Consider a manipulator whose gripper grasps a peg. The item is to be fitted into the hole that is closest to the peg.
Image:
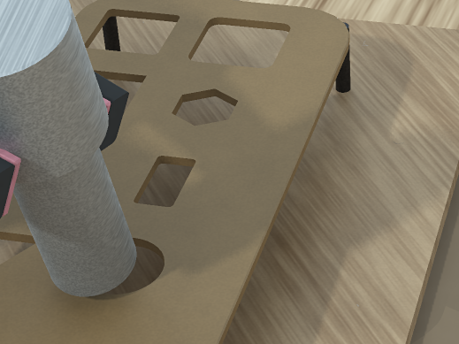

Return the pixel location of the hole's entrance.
(119, 265)
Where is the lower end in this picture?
(94, 265)
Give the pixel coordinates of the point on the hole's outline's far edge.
(115, 238)
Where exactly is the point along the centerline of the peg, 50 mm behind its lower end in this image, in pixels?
(41, 133)
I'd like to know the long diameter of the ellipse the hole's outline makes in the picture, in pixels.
91 px
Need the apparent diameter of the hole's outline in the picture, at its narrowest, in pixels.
56 px
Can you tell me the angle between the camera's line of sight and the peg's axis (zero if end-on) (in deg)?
41°
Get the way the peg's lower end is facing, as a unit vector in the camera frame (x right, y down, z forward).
[0.11, 0.64, 0.76]
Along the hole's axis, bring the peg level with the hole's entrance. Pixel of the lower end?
(97, 280)
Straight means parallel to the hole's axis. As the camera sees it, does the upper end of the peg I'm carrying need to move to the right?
Yes
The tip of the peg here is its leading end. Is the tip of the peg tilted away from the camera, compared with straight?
Yes
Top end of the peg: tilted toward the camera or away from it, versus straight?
Toward
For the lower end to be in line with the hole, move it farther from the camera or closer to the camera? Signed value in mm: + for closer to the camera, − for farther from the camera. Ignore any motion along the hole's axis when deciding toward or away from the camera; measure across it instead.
-5
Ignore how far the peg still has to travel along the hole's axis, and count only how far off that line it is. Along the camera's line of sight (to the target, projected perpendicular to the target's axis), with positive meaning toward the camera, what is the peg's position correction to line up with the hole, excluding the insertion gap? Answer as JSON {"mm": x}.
{"mm": -5}
